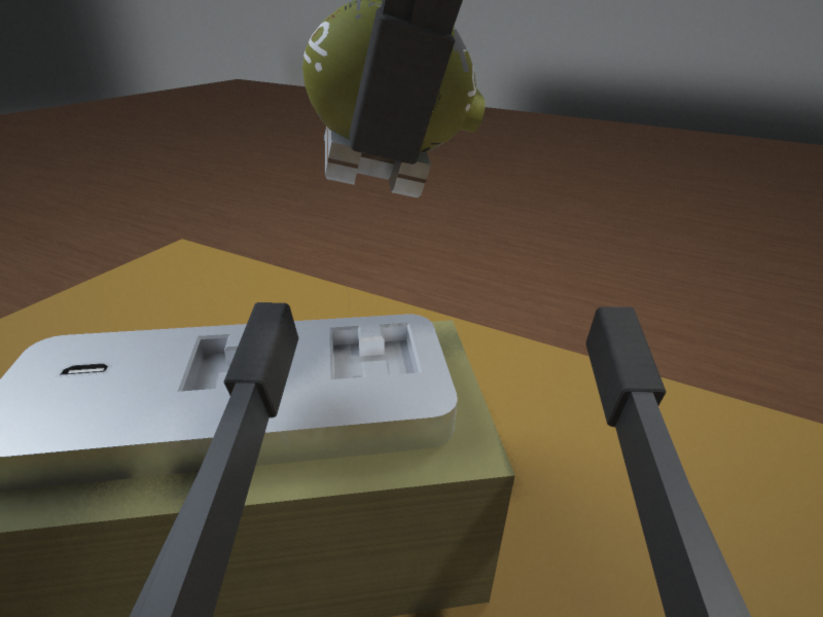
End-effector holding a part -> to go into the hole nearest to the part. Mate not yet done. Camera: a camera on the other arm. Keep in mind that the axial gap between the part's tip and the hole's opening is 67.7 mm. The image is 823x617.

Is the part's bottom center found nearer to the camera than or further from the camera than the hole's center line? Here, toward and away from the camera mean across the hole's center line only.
Further

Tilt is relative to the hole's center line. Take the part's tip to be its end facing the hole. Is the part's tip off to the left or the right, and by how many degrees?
The left, 15°

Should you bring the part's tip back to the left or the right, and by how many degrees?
The right, 15°

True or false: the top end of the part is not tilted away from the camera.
True

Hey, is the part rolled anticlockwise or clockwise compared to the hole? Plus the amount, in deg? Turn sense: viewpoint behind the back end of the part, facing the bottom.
0°

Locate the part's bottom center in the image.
(369, 167)

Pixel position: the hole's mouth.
(373, 348)

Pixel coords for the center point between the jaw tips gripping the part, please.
(375, 116)

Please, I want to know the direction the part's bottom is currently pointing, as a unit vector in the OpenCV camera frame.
[-0.29, 0.74, 0.60]

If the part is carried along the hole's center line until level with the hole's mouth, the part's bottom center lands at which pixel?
(373, 343)

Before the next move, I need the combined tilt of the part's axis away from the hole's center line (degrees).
17°
